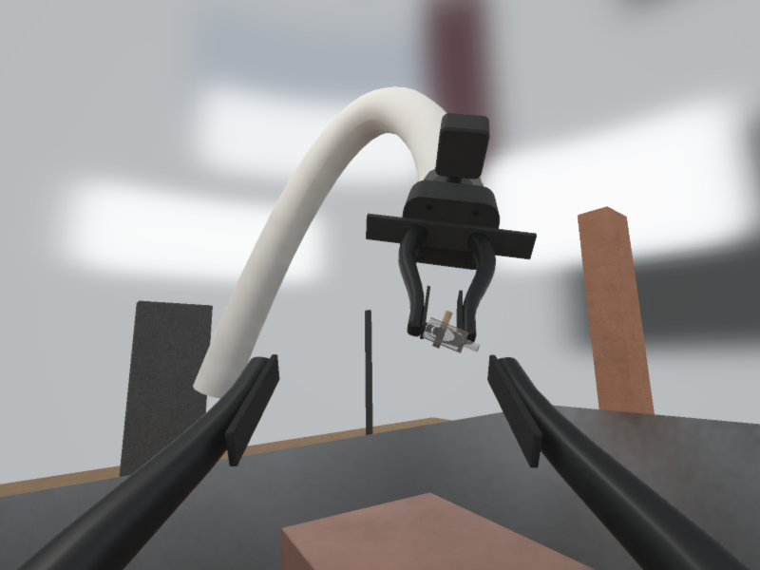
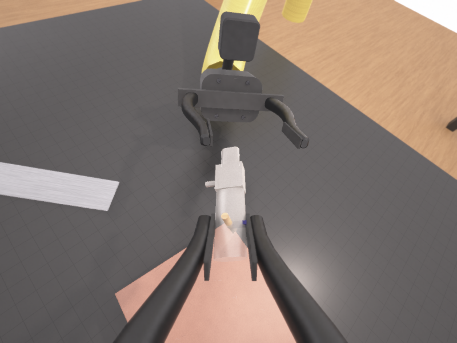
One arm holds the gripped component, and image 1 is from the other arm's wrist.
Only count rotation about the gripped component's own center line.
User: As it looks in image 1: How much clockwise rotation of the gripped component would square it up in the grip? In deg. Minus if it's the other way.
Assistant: -14
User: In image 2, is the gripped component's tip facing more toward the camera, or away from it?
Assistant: Away
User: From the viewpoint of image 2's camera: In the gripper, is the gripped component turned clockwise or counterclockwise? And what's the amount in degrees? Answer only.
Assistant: Counterclockwise, 14°
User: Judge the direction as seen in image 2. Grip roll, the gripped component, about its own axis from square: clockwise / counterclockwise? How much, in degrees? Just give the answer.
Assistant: Counterclockwise, 14°
